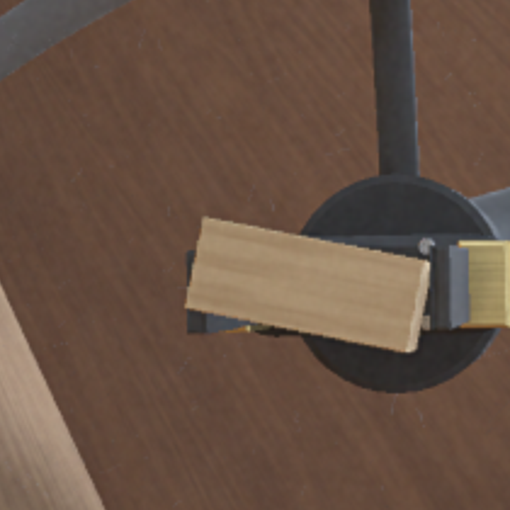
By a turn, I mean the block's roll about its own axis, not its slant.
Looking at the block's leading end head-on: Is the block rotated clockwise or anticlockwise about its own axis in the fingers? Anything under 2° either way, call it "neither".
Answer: clockwise
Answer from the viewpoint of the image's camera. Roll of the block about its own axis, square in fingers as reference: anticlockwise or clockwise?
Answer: clockwise
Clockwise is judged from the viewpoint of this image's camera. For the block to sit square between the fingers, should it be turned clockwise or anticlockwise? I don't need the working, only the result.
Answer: anticlockwise
